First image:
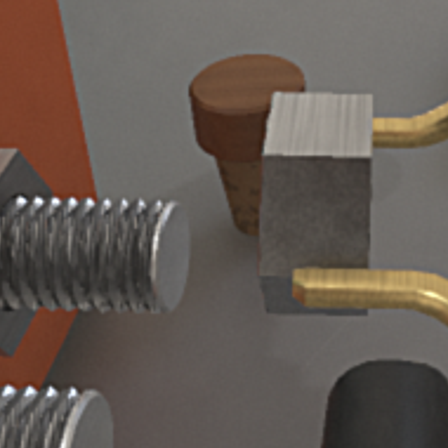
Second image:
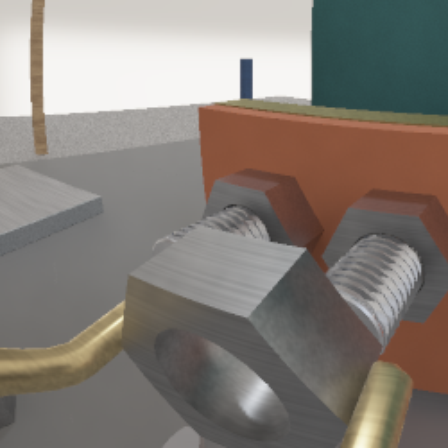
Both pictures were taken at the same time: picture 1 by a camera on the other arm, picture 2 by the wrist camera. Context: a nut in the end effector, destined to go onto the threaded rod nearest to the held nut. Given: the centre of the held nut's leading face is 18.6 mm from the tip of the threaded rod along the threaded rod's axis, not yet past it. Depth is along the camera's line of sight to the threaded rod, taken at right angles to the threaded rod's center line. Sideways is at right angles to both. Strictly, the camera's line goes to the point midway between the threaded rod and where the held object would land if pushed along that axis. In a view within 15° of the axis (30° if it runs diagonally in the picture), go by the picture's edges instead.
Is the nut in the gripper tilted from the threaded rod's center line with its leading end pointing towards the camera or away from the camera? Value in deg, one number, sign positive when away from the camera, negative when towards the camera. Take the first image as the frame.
-7
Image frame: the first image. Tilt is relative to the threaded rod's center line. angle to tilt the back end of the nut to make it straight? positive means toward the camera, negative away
+7°
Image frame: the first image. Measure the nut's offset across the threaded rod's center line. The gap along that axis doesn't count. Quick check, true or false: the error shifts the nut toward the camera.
True
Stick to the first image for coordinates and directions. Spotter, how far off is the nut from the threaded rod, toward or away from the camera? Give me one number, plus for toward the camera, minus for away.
+9.5 mm
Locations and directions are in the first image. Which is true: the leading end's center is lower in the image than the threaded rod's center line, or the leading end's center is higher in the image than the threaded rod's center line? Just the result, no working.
higher
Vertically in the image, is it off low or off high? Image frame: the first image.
High
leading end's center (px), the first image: [269, 202]
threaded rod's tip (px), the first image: [175, 256]
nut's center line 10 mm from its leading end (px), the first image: [328, 203]
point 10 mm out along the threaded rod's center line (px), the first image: [230, 257]
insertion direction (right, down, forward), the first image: [-0.99, 0.00, 0.11]
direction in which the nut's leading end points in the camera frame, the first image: [-1.00, -0.02, 0.00]
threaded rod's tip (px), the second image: [337, 330]
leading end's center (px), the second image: [270, 322]
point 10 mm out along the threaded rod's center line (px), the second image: [315, 358]
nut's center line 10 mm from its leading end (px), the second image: [241, 360]
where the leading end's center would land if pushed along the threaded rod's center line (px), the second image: [322, 274]
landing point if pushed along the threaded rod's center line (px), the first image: [162, 200]
